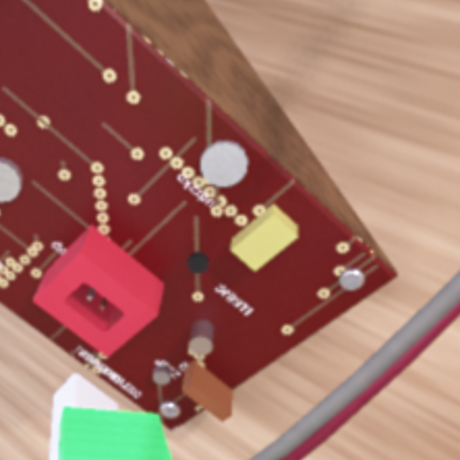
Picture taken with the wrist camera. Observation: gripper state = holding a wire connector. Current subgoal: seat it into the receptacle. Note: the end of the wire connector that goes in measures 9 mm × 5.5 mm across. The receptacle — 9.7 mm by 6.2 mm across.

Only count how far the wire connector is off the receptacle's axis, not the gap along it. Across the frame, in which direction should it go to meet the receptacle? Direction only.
left

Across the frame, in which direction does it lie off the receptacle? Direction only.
right

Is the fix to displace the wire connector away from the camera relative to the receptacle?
No

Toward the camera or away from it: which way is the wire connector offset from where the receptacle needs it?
Away

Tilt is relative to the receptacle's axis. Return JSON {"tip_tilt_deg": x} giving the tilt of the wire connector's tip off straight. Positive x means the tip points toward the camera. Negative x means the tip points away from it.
{"tip_tilt_deg": -16.1}

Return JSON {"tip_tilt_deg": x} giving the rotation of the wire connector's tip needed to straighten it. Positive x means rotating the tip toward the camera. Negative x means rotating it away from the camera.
{"tip_tilt_deg": 16.1}

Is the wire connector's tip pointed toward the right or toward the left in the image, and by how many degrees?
Toward the left, 7.8°

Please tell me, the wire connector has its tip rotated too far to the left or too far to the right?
Too far to the left.
